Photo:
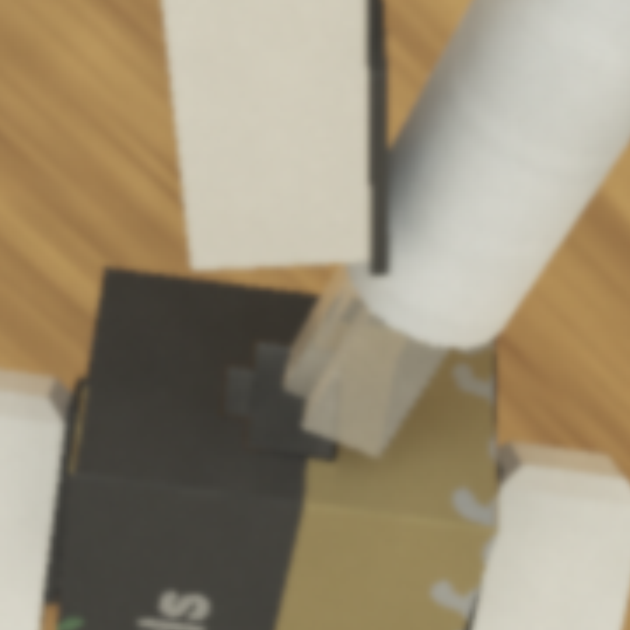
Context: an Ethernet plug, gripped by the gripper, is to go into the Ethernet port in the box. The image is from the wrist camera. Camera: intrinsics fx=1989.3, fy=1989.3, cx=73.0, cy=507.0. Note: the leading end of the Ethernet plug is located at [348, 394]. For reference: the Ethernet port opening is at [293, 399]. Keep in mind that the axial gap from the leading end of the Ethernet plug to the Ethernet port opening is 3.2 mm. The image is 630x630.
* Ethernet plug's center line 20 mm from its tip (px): [455, 221]
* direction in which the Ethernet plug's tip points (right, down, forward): [-0.29, 0.60, 0.75]
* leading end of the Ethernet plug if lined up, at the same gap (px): [299, 373]
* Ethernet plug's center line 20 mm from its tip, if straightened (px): [393, 211]
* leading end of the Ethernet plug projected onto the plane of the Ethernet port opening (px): [342, 420]
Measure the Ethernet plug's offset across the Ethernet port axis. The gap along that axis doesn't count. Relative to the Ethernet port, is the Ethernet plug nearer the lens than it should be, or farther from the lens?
Nearer
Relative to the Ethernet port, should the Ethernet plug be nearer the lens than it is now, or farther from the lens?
Farther
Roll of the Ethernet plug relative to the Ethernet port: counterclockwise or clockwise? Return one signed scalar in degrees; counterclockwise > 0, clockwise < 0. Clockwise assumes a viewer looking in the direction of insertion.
-6
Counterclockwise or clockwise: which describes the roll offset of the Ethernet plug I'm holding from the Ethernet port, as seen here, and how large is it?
Clockwise, 6°.
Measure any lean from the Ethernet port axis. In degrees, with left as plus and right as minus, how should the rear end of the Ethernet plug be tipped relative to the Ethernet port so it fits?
+13°
